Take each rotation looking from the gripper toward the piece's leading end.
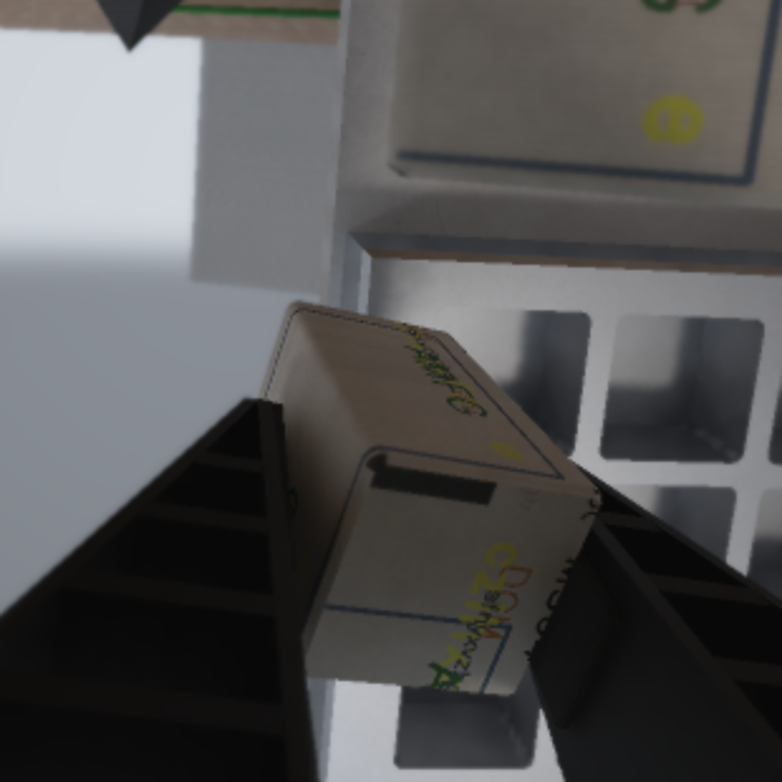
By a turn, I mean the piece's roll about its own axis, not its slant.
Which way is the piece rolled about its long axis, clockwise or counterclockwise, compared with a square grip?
clockwise
